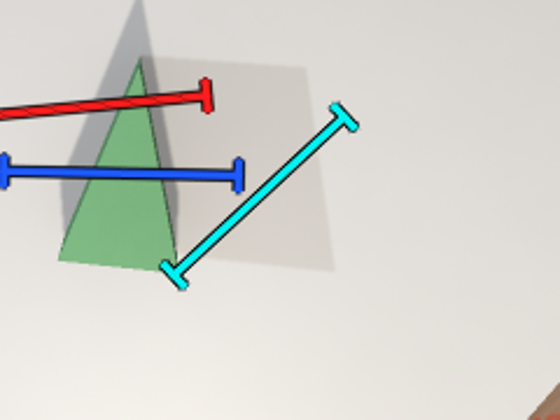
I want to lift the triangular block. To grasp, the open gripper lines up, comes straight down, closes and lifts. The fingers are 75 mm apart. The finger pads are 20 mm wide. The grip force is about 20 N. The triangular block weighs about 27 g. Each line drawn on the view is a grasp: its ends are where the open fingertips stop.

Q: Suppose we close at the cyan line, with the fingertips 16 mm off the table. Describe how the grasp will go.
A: A finger hits the triangular block on the way in.
